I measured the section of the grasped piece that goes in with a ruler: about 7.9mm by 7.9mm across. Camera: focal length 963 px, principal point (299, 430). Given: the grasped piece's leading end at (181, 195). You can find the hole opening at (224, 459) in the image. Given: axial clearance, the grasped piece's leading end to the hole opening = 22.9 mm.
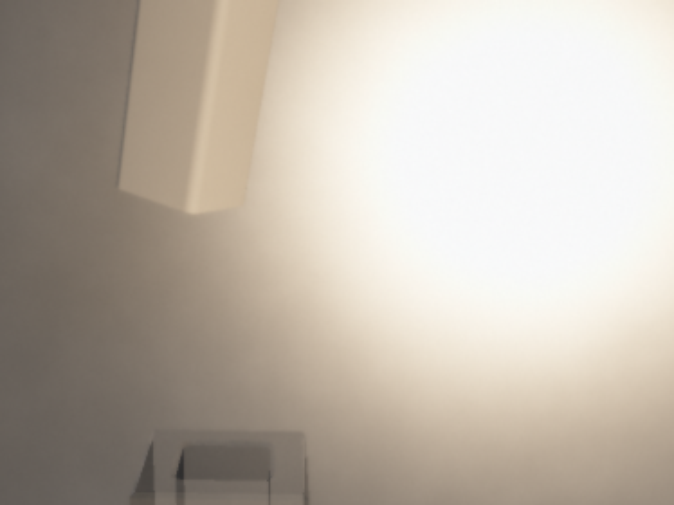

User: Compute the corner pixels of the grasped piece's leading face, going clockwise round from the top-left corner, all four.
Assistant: (111, 186), (171, 179), (247, 205), (191, 214)
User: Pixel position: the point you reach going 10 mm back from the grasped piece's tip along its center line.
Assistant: (199, 66)
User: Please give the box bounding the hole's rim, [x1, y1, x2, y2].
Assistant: [174, 441, 270, 479]
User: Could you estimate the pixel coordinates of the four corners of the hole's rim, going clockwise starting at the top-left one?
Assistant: (183, 441), (270, 442), (269, 479), (174, 477)
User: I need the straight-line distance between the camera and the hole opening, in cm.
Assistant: 8.6 cm
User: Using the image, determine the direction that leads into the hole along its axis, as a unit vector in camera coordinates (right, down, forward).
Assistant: [-0.02, 0.93, 0.37]
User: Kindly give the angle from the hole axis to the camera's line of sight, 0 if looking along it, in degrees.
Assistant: 67
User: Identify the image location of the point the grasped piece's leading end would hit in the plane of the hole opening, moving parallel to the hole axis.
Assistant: (187, 456)
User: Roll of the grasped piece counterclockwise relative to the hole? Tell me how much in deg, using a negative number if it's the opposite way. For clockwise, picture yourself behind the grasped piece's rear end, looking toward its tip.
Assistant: -30
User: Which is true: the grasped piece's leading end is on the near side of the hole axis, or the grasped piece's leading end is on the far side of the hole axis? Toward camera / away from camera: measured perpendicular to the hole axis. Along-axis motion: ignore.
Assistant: Far side
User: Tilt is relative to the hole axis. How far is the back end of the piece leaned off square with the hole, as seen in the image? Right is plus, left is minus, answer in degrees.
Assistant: 10°
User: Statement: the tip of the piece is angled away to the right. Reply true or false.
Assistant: false
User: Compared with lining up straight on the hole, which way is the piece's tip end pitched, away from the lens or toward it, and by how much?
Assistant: Away from the lens, 5°
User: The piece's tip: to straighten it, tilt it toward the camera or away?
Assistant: Toward, by 5°.
